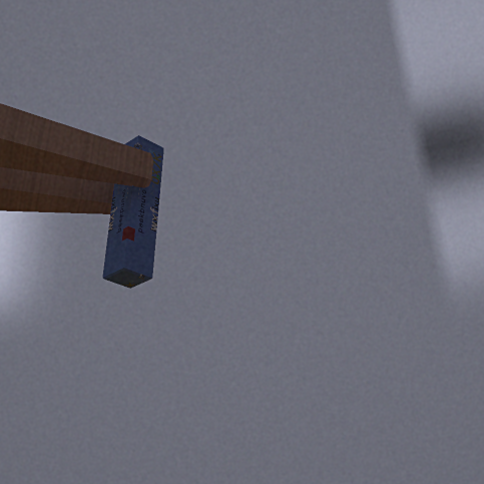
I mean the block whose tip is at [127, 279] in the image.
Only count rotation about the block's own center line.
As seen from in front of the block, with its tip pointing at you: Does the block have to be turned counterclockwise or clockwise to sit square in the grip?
Counterclockwise
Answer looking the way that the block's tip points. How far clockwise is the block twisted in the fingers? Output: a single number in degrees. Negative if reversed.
-27
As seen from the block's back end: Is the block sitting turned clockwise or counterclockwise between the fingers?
Counterclockwise
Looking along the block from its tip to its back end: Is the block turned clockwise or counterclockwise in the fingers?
Clockwise
